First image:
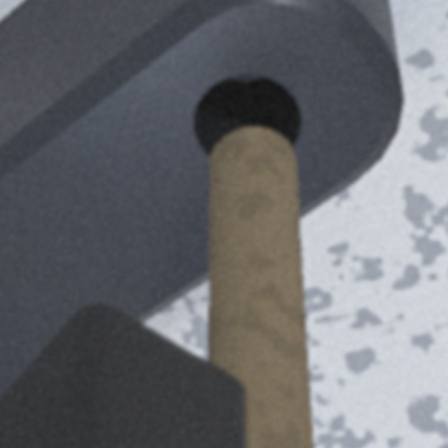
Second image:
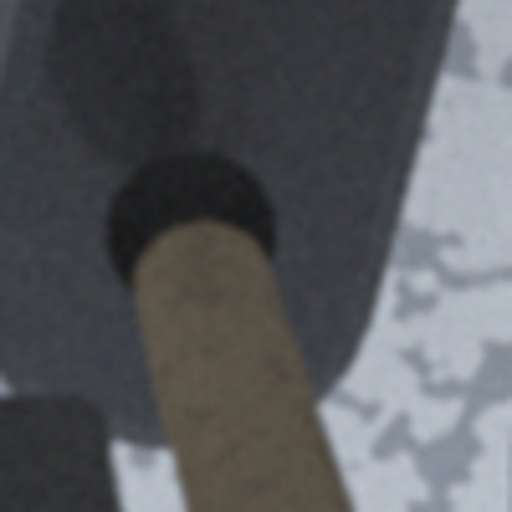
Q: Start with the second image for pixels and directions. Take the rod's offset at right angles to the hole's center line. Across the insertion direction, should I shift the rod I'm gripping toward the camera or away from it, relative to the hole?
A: I should shift it toward the camera.
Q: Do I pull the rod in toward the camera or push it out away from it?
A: Pull it in toward the camera, 0.6 mm.
